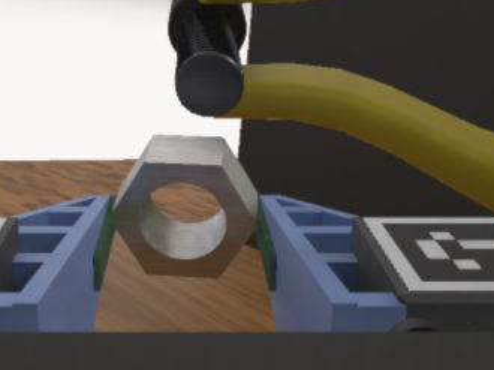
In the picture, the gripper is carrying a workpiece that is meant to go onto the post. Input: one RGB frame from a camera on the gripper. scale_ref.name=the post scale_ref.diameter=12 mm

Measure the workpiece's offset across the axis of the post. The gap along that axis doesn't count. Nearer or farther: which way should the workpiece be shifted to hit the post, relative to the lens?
Nearer
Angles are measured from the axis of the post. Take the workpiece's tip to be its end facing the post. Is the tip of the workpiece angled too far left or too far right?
Too far right
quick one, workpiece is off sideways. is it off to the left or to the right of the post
to the left
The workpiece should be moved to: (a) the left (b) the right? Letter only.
b
